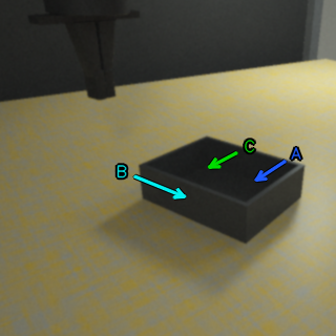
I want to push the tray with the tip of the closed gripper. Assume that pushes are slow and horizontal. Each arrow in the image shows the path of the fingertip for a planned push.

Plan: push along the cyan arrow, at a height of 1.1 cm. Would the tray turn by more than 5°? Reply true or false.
true
